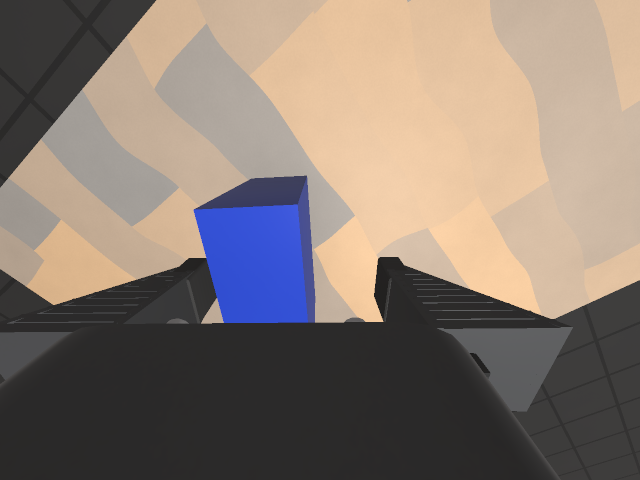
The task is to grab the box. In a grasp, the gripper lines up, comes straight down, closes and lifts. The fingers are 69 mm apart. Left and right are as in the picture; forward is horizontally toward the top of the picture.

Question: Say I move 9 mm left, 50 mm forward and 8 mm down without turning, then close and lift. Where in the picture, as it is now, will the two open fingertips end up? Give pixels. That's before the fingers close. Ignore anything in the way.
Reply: (174, 153) and (358, 153)

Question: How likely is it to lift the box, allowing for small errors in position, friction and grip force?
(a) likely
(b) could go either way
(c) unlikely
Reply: c
